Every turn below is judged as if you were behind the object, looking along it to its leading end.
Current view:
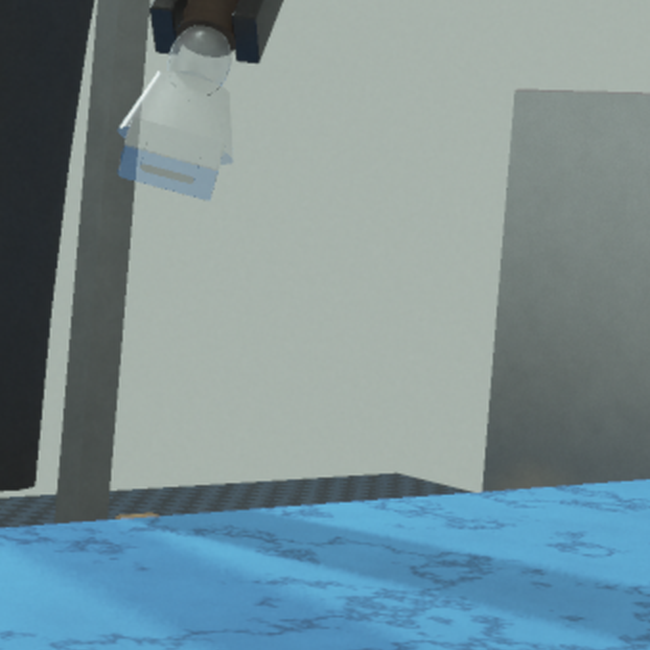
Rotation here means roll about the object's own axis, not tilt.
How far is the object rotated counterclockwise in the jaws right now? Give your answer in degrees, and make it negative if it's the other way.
16

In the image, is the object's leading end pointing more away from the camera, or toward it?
Toward

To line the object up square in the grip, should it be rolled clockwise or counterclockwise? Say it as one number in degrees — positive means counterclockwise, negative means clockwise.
-16
